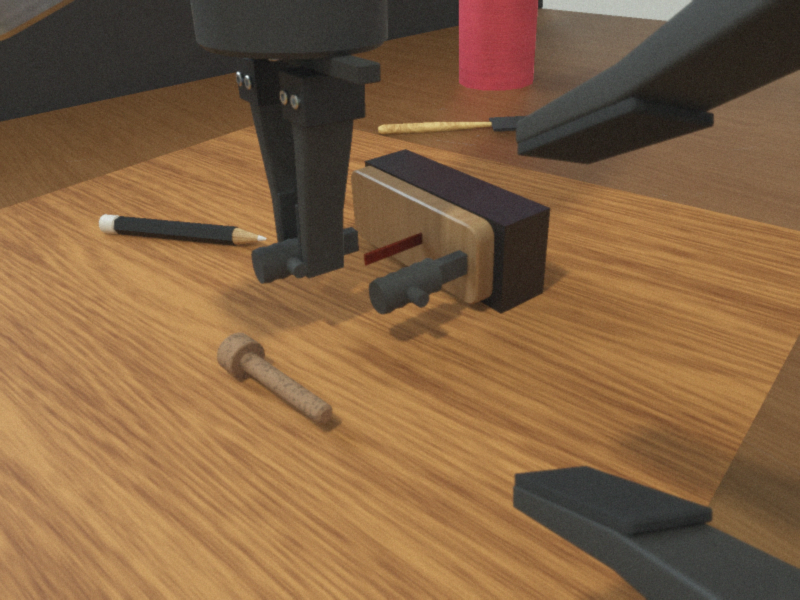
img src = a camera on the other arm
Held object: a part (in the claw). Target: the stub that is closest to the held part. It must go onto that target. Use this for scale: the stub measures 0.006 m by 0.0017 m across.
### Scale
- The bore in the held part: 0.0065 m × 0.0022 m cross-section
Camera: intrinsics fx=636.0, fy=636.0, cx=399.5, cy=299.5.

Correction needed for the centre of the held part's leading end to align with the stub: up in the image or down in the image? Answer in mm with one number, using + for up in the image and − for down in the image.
-10.3
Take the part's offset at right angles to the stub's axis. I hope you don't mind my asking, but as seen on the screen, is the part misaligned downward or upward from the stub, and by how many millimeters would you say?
Upward, 10.3 mm
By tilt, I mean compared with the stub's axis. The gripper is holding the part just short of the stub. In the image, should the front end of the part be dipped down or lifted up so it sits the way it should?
up
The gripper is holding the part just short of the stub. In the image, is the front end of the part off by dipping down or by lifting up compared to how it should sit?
down
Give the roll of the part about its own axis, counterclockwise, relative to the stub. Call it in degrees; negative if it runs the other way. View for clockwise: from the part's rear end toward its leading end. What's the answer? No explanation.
0
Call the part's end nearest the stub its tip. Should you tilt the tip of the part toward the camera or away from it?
away
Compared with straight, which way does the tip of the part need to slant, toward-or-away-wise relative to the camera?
Away from the camera
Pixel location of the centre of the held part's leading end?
(355, 238)
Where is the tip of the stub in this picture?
(365, 259)
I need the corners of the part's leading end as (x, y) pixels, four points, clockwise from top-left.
(351, 226), (358, 230), (359, 251), (353, 246)
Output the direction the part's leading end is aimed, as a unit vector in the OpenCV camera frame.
[0.84, -0.30, 0.45]
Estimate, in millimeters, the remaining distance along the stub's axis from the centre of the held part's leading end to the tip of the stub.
1.7 mm
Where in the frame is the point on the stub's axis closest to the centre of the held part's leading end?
(361, 261)
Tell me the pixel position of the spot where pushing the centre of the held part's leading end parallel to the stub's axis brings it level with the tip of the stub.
(358, 237)
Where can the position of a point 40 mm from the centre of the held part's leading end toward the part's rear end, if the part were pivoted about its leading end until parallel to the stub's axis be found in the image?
(274, 267)
